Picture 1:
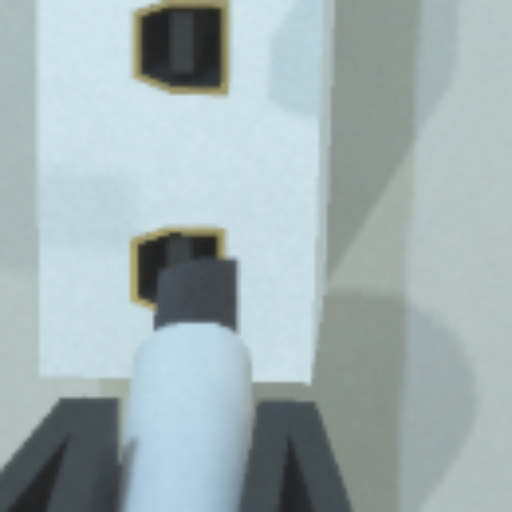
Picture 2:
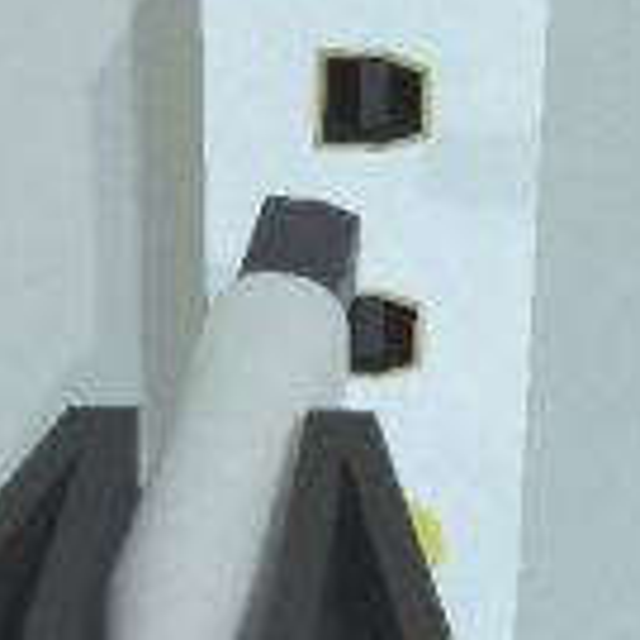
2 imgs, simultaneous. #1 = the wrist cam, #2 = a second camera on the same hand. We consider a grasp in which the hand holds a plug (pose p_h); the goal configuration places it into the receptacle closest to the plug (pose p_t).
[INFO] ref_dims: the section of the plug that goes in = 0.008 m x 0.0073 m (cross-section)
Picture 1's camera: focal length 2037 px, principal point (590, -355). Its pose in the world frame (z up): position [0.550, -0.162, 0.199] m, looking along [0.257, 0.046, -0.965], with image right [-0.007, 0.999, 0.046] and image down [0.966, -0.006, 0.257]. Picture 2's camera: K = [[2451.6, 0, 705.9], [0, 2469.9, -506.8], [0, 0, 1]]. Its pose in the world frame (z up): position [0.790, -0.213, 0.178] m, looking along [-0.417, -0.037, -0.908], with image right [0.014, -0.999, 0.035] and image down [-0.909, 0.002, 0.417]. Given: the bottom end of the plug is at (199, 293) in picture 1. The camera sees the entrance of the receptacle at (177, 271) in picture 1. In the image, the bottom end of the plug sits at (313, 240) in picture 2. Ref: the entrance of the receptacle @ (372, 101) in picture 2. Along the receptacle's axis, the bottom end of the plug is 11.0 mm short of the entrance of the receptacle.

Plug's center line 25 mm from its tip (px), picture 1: (184, 485)

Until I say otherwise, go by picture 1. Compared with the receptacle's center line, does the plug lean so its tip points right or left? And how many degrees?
Left, 6°

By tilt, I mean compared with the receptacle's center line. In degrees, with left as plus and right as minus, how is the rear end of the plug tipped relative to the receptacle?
-6°
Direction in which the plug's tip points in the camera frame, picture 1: [-0.13, -0.34, 0.93]
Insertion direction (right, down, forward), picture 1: [-0.05, -0.26, 0.97]
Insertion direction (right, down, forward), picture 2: [-0.04, -0.42, 0.91]

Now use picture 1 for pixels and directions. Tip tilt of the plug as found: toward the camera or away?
As found, the tip is tilted 4° toward the camera.

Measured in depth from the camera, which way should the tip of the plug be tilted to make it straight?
Away from the camera
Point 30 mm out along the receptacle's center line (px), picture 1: (125, 466)
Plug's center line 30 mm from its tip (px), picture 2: (222, 524)
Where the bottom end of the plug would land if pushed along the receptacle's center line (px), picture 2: (327, 146)

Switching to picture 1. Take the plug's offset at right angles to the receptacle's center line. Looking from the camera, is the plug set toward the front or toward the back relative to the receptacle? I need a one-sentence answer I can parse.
It is set toward the front.
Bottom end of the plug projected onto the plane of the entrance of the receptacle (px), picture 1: (215, 230)

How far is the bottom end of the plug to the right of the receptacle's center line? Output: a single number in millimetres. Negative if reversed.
3
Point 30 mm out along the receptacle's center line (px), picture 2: (334, 378)

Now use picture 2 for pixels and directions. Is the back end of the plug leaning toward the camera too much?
Yes

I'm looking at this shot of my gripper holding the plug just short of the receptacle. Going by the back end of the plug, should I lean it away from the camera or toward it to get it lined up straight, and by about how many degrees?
Away from the camera, 4°
